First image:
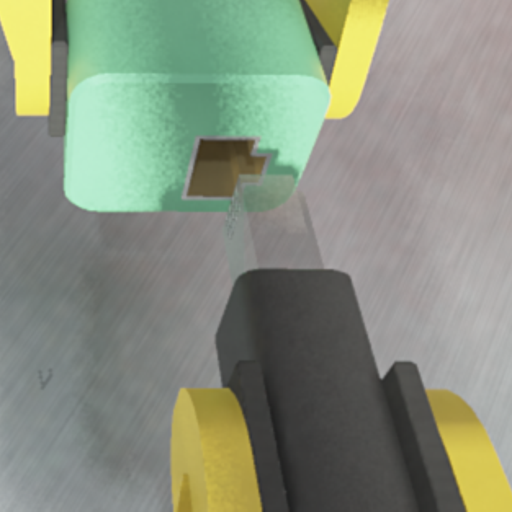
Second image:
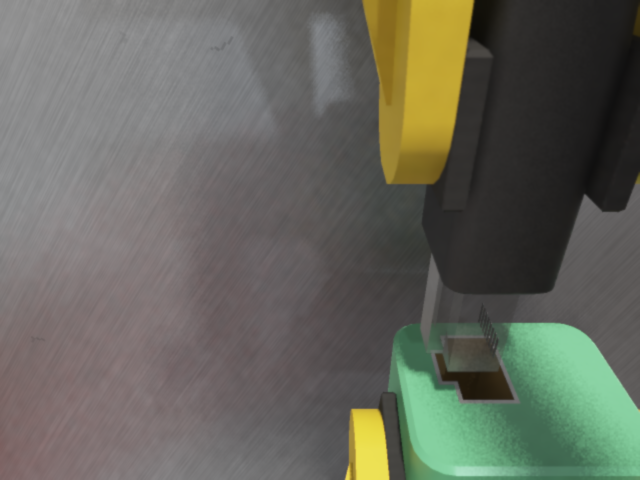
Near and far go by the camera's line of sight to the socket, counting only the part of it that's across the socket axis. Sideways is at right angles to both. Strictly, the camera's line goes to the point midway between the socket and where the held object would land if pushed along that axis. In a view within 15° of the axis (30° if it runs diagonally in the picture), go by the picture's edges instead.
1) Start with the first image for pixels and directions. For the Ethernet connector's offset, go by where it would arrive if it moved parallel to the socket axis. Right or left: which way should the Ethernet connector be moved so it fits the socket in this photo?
left
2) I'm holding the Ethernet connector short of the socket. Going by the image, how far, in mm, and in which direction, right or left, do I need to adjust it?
3.7 mm, left
